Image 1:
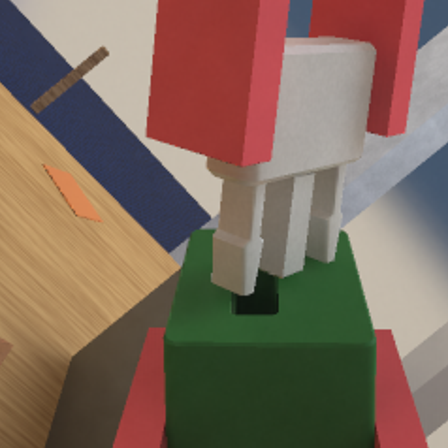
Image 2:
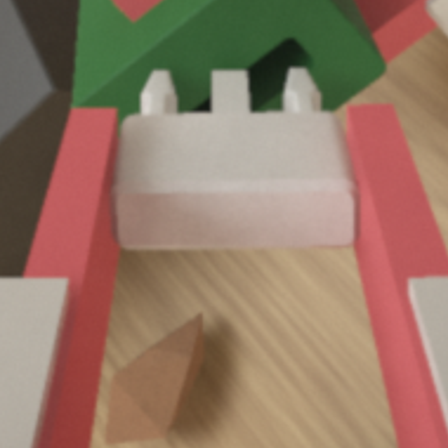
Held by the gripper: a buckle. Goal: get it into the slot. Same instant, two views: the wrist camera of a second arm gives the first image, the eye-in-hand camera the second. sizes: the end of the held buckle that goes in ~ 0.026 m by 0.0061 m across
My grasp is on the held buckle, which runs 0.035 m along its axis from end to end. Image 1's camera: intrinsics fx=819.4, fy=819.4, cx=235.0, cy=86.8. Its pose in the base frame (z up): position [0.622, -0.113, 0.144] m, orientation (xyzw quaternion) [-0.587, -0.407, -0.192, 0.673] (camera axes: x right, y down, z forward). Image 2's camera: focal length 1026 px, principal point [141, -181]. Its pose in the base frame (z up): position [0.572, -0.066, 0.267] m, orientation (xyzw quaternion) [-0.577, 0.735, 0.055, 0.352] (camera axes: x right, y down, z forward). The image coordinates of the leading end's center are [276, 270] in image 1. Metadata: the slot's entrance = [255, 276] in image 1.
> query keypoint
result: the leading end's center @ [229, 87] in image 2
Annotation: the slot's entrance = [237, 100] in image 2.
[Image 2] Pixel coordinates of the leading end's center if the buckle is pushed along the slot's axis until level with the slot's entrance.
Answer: [228, 83]

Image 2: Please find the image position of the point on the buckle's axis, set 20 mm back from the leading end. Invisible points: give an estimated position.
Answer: [232, 154]

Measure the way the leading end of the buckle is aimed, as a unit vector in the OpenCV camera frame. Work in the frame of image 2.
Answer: [0.07, -0.19, 0.98]

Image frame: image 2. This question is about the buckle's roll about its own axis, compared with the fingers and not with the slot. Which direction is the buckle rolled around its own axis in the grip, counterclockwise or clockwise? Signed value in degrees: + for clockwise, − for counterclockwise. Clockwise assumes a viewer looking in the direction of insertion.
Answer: 0

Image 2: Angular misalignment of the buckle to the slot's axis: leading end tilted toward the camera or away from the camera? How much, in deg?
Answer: 5 degrees away

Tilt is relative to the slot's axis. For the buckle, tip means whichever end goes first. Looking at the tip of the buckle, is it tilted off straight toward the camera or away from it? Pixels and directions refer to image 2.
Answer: Away

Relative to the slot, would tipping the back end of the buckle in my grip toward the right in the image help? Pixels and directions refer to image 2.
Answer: Yes

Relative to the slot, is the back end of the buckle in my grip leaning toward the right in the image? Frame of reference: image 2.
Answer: No

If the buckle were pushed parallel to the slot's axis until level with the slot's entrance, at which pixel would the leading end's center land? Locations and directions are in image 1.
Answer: [276, 278]

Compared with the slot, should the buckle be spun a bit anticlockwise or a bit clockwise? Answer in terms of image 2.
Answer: anticlockwise

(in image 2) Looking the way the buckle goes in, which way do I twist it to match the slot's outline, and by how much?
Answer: Counterclockwise, 38°

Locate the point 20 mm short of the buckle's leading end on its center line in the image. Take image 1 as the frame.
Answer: [291, 142]

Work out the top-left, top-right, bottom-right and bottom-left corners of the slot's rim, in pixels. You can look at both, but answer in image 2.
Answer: [157, 136], [291, 34], [318, 64], [185, 164]

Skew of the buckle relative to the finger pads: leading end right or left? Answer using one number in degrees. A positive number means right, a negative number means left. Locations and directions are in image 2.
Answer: 0

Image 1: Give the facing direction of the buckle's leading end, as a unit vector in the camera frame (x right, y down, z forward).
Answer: [-0.11, 0.98, 0.16]

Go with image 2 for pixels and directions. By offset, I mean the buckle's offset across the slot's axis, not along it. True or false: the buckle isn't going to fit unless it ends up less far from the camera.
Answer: False

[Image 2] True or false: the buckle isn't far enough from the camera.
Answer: True

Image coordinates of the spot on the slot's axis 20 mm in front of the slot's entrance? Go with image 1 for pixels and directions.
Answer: [254, 149]

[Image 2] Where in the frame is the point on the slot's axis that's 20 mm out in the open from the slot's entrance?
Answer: [254, 178]

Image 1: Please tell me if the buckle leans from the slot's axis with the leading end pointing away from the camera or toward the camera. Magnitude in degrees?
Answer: 1 degree toward

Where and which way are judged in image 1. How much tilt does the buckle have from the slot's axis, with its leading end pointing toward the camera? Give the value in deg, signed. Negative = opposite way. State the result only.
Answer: 1
